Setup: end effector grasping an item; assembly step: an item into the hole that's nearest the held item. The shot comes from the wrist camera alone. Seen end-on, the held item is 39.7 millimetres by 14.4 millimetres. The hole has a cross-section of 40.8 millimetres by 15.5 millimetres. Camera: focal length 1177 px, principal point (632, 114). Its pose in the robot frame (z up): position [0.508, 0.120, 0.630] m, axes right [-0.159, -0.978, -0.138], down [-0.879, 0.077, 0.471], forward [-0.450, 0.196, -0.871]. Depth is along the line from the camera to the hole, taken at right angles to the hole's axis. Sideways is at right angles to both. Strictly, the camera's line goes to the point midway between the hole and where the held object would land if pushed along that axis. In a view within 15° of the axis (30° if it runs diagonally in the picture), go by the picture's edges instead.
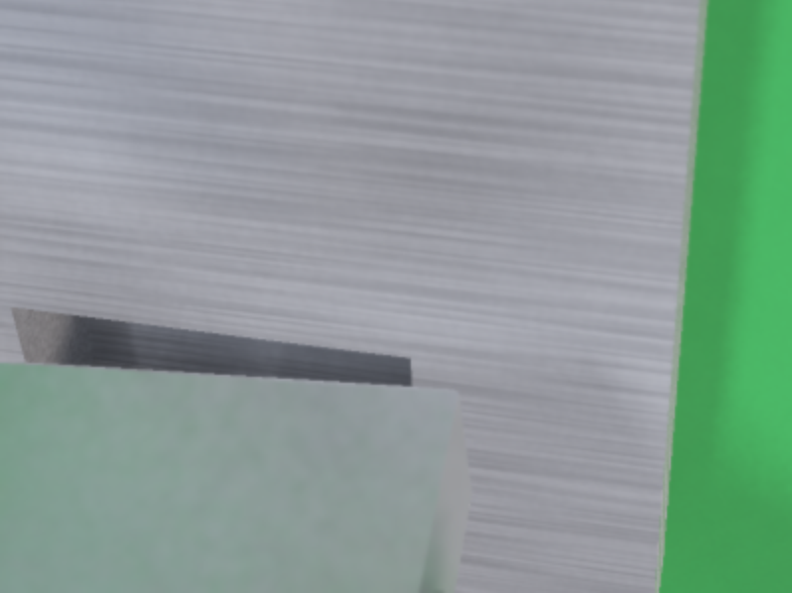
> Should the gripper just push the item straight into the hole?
Not yet. Tilt the item's tail end 11° to the left and 9° nearer to the camera, pivoting on its leading end. Move the item 1 mm to the left and 19 mm further from the camera. Then push it straight in.
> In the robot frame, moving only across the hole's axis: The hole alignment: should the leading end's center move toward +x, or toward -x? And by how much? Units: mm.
-x, 13 mm
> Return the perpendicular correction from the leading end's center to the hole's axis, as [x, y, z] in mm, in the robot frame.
[-13.0, 13.8, 0.0]
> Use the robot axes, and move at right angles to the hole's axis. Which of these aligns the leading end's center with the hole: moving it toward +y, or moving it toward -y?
+y
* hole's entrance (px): (217, 392)
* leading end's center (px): (217, 422)
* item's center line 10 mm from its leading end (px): (173, 541)
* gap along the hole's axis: 19 mm
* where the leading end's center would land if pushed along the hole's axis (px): (307, 280)
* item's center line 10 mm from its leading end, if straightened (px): (155, 520)
